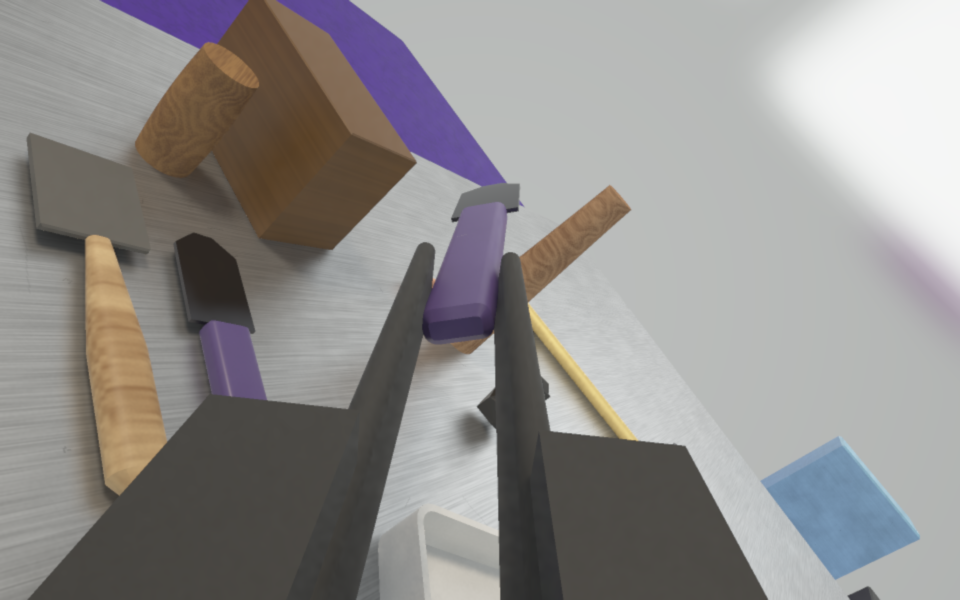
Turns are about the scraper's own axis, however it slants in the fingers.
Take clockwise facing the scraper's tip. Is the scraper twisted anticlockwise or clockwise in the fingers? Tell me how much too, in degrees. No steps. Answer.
clockwise, 17.5°

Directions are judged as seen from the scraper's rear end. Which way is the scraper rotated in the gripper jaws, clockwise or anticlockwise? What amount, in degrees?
anticlockwise, 17.5°

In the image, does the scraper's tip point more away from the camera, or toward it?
away
